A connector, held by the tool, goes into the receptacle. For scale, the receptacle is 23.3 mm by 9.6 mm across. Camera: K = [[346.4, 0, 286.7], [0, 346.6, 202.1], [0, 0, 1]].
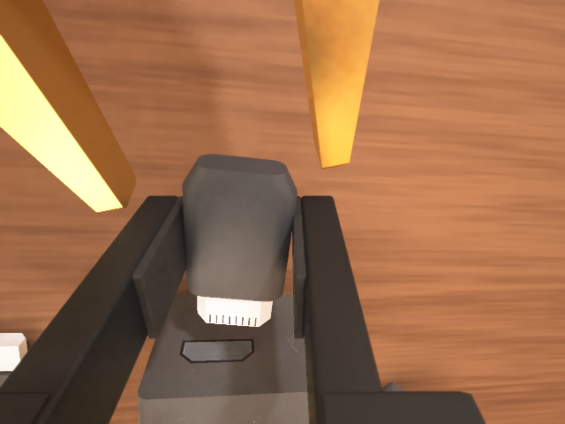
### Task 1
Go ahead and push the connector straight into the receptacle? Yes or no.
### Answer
No. Swing the connector's back end 14° further from the camera, pivoting on its tip. Turn it 7° anticlockwise, as seen from its back end. Move the connector 0.5 cm to the left and 0.7 cm further from the camera. Then push it straight in.
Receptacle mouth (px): (217,350)
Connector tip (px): (234,313)
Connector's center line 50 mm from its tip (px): (241,168)
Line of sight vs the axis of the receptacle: 51°
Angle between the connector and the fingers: 89°
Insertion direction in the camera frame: [-0.08, 0.96, 0.26]
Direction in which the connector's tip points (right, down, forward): [-0.11, 0.87, 0.49]
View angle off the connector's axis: 42°
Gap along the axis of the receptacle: 1.9 cm
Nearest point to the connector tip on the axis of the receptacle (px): (219,301)
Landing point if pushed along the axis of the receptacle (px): (232,365)
